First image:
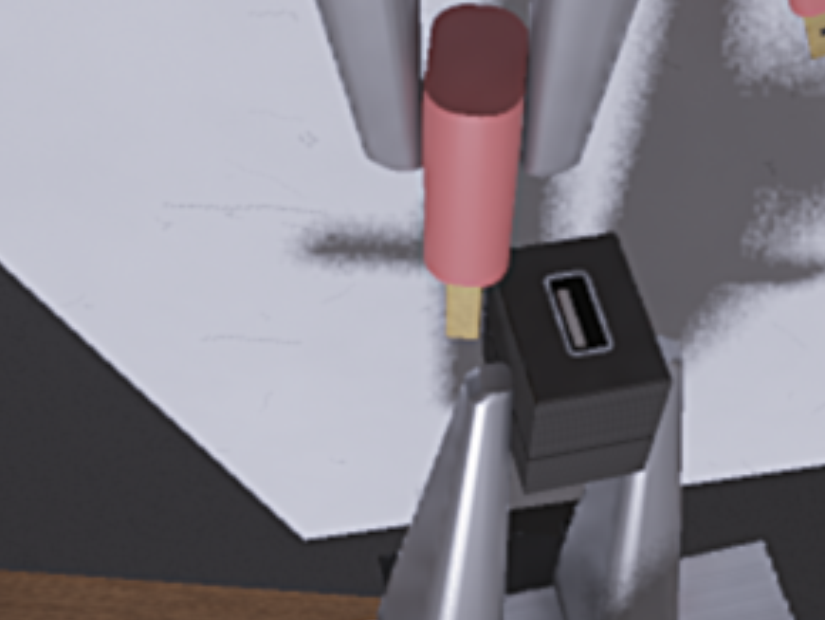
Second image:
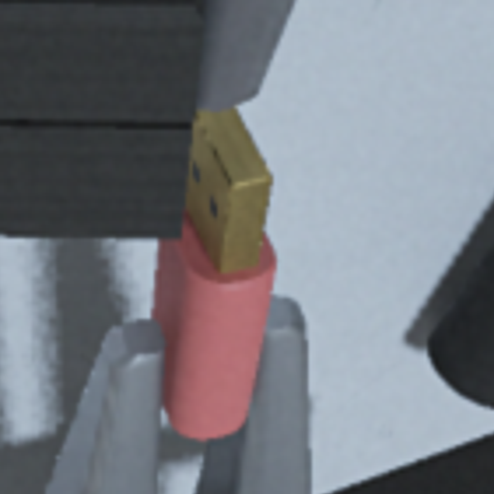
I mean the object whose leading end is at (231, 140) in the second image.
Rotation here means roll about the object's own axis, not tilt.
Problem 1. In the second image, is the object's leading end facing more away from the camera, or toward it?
Toward
